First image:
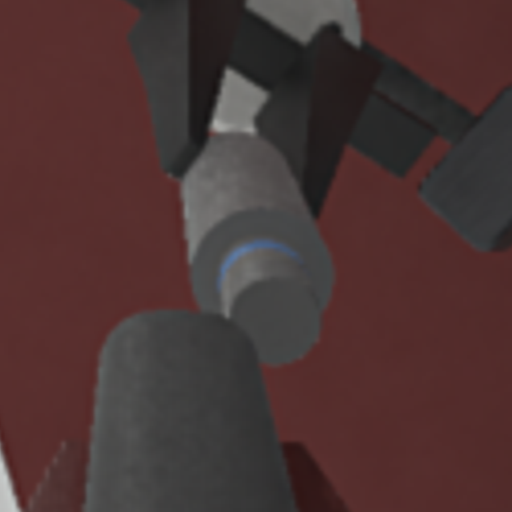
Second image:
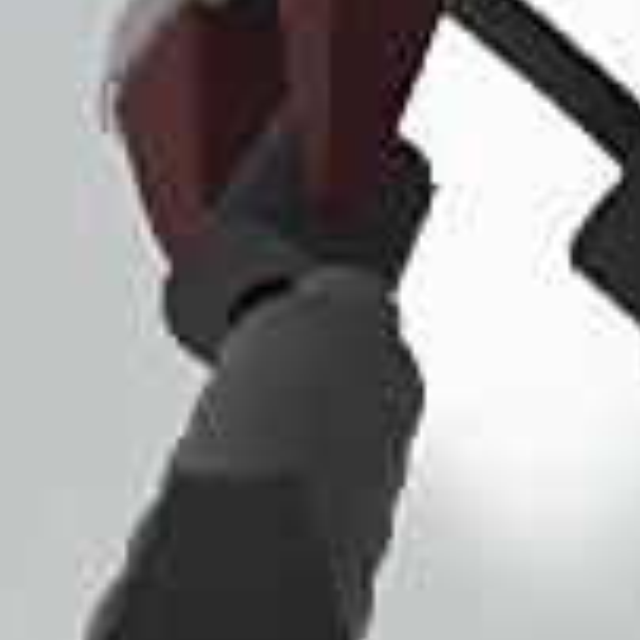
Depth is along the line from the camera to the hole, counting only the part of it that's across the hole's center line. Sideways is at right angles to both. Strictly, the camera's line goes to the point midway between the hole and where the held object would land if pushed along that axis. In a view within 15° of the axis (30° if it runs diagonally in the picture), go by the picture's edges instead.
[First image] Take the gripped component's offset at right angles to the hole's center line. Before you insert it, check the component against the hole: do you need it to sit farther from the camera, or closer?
Farther

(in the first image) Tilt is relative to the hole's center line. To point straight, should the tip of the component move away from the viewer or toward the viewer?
toward

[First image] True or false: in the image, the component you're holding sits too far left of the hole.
False

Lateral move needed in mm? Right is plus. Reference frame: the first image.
-16 mm

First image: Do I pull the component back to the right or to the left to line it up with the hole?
left
